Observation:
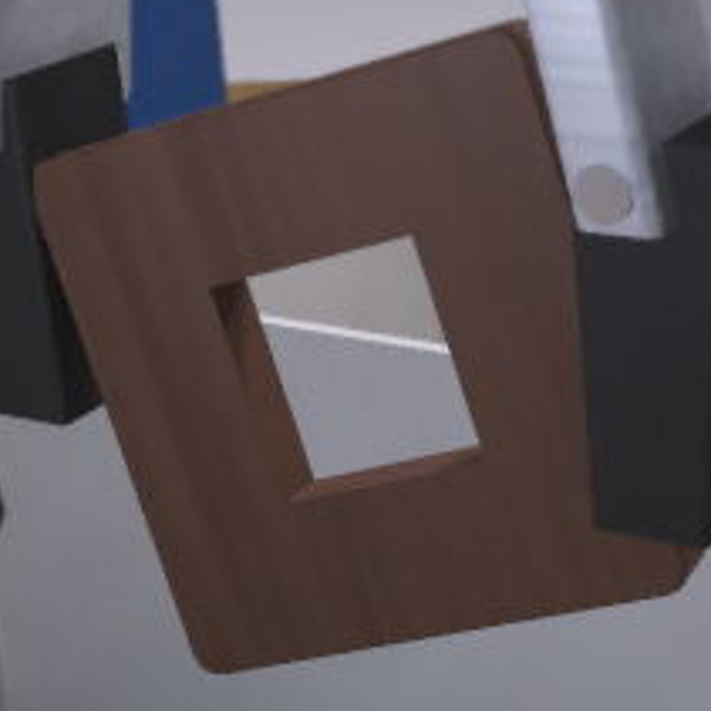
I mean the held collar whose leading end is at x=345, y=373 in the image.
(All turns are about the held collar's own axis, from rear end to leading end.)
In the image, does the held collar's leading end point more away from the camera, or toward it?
Toward
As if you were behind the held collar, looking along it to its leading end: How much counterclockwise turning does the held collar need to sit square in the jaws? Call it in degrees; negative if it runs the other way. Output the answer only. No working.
17.2
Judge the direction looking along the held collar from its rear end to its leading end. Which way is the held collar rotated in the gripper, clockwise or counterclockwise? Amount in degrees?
17.2 degrees clockwise
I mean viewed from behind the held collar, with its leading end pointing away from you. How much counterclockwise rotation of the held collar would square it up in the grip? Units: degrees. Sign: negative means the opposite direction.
17.2
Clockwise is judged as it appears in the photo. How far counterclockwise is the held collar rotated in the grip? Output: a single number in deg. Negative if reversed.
17.2
